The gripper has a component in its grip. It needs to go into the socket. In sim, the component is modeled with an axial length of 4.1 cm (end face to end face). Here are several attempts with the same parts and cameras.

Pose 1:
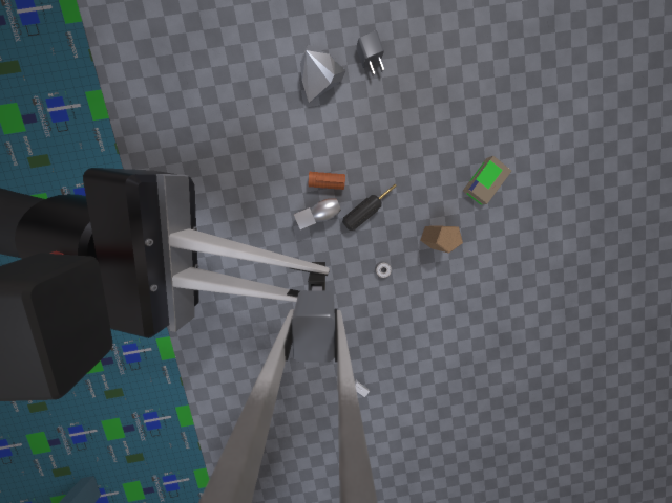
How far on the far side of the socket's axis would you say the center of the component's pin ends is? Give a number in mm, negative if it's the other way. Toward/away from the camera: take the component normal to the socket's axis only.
-2.2
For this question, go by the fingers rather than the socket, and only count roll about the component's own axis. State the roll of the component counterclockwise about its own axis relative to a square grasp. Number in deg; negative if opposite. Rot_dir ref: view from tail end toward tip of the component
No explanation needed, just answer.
0
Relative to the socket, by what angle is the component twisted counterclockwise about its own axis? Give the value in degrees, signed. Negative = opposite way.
0
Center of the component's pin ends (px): [317, 296]
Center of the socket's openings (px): [316, 294]

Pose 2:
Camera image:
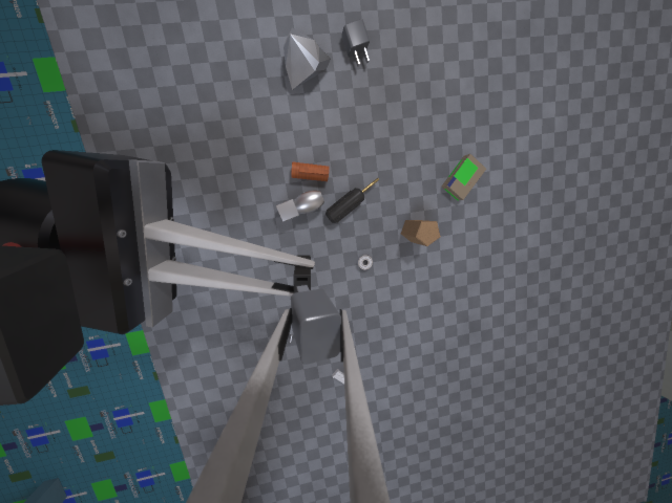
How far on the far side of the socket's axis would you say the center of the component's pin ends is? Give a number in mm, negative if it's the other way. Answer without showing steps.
0.0
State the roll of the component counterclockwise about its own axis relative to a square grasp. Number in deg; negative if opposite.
0
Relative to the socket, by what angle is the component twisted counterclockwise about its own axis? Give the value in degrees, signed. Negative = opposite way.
2
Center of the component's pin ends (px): [302, 295]
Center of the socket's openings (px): [302, 288]

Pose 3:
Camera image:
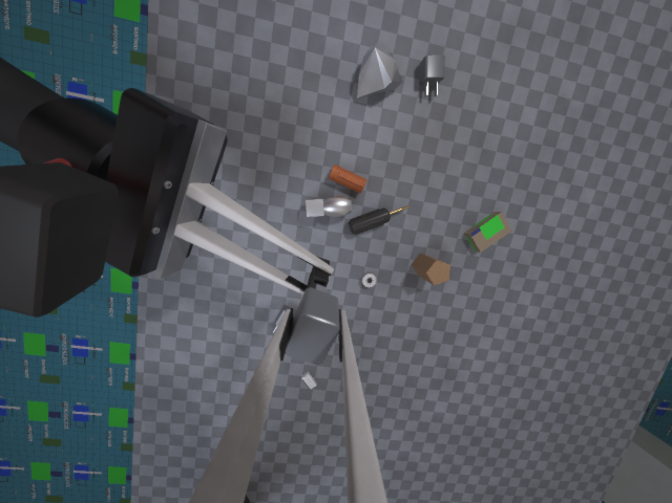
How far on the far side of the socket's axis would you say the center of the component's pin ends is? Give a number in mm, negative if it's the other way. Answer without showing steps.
-3.2
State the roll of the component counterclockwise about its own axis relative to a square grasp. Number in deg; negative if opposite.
-22
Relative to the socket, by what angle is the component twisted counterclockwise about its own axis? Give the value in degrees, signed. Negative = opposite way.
-2
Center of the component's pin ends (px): [317, 294]
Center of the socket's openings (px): [316, 290]

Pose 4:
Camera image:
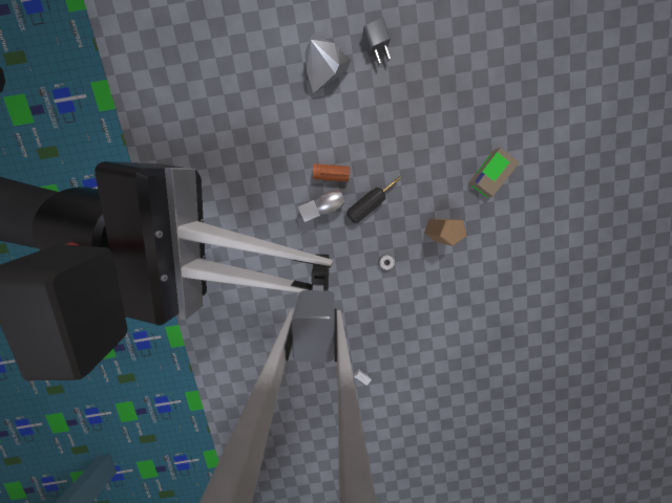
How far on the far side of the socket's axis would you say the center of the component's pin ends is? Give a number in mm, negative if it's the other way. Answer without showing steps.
0.0
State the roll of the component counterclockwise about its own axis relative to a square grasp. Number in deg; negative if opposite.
0
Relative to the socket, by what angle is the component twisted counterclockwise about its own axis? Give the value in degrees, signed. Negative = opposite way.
0
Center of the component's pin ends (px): [318, 295]
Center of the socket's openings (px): [319, 285]

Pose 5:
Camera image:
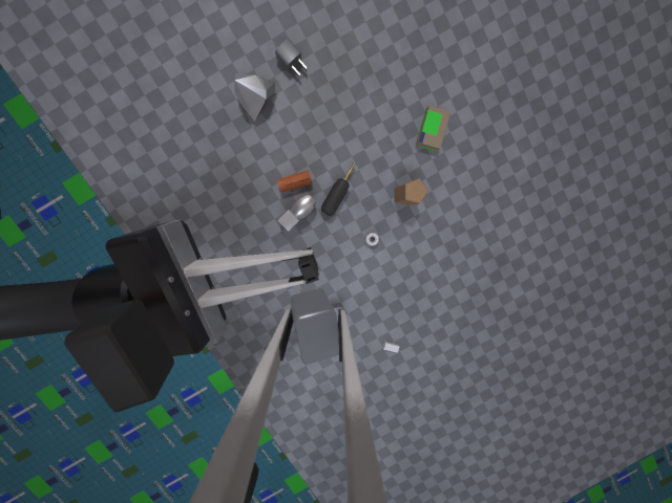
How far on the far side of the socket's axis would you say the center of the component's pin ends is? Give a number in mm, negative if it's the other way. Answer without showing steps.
-1.9
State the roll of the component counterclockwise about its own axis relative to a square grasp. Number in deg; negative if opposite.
9
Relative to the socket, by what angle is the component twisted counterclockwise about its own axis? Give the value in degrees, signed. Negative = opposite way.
-11
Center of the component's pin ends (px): [306, 298]
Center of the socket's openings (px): [308, 272]

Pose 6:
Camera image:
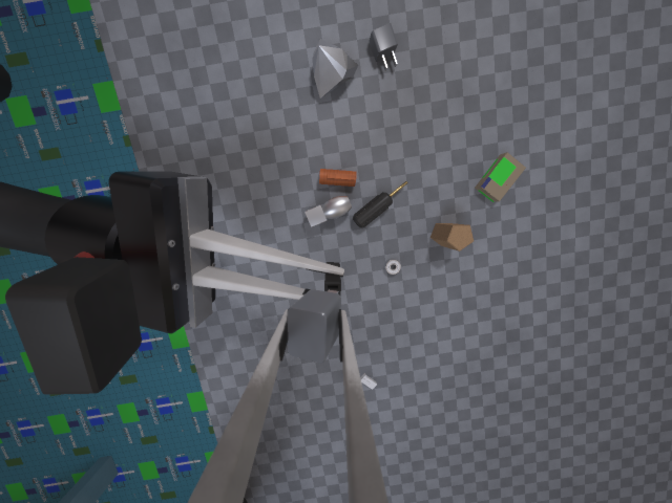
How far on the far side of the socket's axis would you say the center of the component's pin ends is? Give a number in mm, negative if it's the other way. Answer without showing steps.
-2.9
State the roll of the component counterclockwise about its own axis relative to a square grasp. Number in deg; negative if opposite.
-1
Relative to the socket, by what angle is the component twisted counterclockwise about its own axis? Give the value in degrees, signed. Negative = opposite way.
0
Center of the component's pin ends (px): [333, 301]
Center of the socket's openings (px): [332, 295]
